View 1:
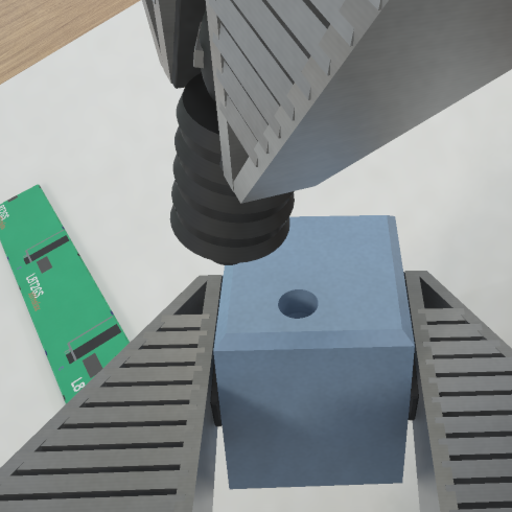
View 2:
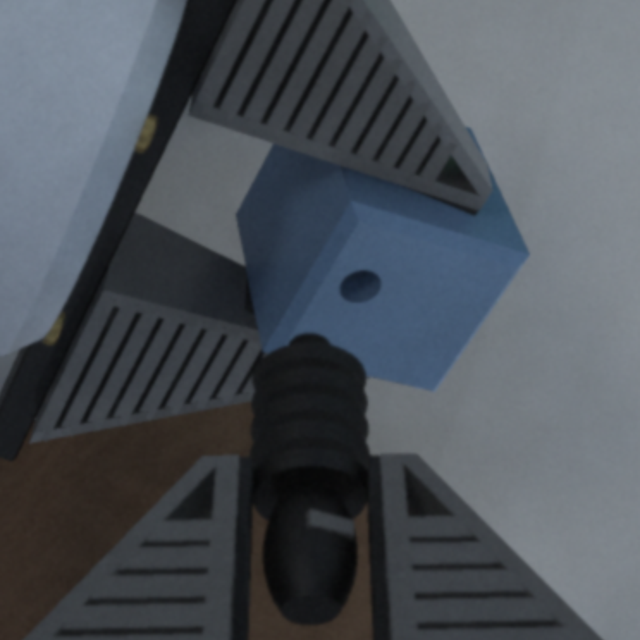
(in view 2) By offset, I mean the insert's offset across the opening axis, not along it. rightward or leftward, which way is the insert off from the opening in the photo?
leftward
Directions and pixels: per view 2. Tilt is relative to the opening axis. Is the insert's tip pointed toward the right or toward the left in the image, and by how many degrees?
Toward the right, 10°
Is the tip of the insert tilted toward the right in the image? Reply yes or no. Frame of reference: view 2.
yes
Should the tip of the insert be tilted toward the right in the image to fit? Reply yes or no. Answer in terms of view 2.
no
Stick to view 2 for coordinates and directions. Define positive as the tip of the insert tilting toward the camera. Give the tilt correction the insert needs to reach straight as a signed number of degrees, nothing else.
-4
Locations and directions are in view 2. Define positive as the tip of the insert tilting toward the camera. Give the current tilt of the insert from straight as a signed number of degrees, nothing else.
4
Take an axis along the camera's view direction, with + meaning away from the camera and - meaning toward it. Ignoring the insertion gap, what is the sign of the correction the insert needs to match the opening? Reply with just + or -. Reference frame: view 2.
+
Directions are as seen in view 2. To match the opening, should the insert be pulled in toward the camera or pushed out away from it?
Pushed out
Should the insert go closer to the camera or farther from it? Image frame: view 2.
Farther
